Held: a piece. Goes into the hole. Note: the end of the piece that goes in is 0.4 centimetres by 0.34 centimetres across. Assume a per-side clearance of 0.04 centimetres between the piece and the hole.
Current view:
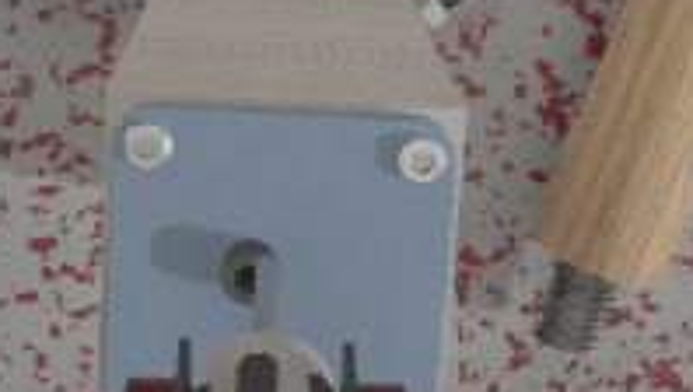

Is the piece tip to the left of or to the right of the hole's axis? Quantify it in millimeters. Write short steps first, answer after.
Tip at (268, 267), hole at (249, 280)
Gap along the axis ≈ 10.1 mm
Pushed straight in, it lands at (268, 241)
Its miss has a component of 17.7 px to the right
Scale that way ≈ 6.97 px/mm
Offset = 17.7 / 6.97 = 2.5 mm
Answer: 2.5 mm right

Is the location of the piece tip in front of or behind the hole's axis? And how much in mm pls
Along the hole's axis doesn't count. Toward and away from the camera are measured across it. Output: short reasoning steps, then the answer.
Tip at (268, 267), hole at (249, 280)
Gap along the axis ≈ 10.1 mm
Pushed straight in, it lands at (268, 241)
Its miss has a component of 39.4 px toward the viewer
Scale that way ≈ 6.53 px/mm
Offset = 39.4 / 6.53 = 6.0 mm
Answer: 6.0 mm in front

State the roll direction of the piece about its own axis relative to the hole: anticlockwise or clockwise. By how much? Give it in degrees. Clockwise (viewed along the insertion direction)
Hard to tell from this view: probably between 23° clockwise and 9° anticlockwise. I'd look again from closer, or from another side.

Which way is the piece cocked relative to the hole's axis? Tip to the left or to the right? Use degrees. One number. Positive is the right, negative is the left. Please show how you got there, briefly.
Tip at (268, 267)
30 mm back along its center line: (266, 367)
If it were straight, that would be at (267, 366)
The difference has a component of 0.8 px to the left
At about 8.7 px/mm, that's 0.8 / 8.7 = 0.1 mm
Its rear end leans asin(0.1 / 30) = 0° that way
Answer: 0

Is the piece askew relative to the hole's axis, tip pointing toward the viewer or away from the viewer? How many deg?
0°

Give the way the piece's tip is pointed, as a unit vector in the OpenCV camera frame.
[0.03, -0.24, 0.97]

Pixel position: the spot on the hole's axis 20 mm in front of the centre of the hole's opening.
(247, 339)

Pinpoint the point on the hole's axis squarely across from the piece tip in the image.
(248, 308)
